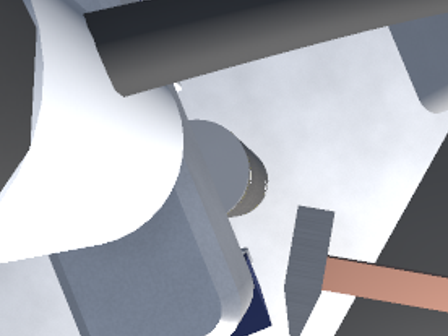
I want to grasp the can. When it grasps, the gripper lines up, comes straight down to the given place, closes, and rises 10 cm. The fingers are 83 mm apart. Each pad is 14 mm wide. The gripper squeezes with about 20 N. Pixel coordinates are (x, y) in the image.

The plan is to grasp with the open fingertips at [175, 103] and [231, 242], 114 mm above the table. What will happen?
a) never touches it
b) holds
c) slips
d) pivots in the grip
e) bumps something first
b
